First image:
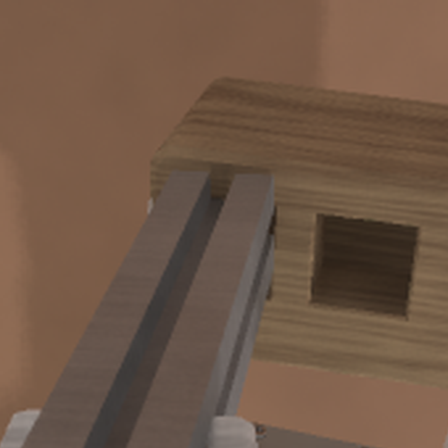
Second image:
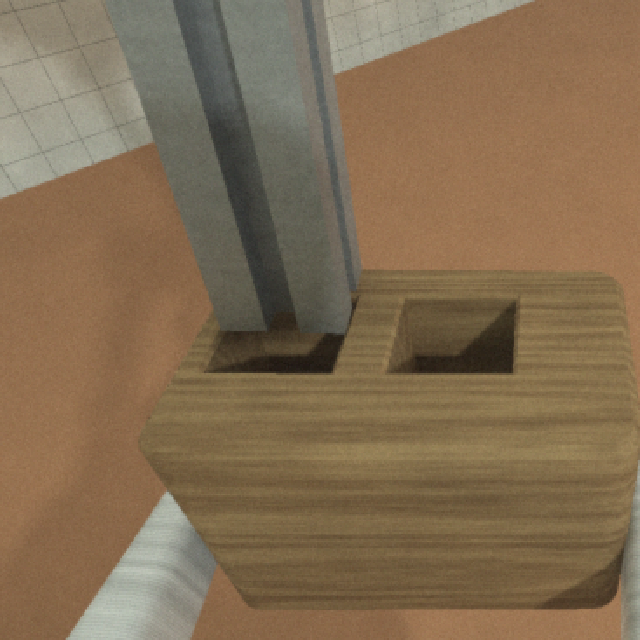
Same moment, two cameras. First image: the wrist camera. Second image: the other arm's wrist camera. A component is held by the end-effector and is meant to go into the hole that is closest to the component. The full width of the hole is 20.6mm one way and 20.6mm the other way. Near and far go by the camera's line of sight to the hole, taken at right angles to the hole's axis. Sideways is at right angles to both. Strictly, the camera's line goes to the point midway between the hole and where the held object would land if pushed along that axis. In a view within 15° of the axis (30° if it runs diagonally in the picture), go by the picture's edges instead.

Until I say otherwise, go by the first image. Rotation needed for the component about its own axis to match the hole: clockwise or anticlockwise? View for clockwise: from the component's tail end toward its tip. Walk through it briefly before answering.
Across its tip, its midline runs from (175, 217) to (273, 222)
Matched to the hole, that would run from (175, 215) to (273, 225)
So it's rolled about 3° anticlockwise
=> Clockwise

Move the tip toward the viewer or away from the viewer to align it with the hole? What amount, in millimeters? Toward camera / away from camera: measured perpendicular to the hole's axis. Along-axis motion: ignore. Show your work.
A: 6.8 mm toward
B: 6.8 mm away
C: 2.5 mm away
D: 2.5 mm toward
The first image: tip at (224, 220), hole at (222, 248)
The second image: tip at (296, 297), hole at (283, 330)
Let g be the gap along the axis, d the offset away from the first image's camera, and s the offset to the right in the first image
s ≈ -2.3 mm
In the first image it looks -5.1 mm out along the axis: 0.49 g + 0.87 d + 0.01 s = -5.1
In the second image it looks 4.9 mm out along the axis: 0.81 g - 0.37 d - 0.45 s = 4.9
Solving: g = 1.7 mm, d = -6.8 mm
=> B

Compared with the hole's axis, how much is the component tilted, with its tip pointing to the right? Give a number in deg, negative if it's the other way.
-3

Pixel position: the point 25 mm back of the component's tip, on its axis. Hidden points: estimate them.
(203, 276)

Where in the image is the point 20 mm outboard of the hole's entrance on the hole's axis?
(198, 293)

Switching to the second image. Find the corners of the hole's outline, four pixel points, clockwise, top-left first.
(242, 294), (356, 295), (330, 370), (201, 370)

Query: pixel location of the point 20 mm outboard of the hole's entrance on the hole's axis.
(245, 225)

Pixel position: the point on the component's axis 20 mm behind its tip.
(271, 190)

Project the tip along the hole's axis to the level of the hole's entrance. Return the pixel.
(299, 305)

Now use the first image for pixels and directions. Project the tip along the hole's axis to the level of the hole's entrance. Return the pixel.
(226, 216)

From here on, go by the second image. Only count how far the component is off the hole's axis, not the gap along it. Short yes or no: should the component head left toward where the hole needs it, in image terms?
Yes

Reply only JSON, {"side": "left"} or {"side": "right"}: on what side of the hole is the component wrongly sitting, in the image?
{"side": "right"}

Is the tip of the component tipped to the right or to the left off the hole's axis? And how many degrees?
4° left

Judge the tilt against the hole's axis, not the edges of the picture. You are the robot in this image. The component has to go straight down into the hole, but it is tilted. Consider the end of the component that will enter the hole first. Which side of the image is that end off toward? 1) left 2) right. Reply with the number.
1
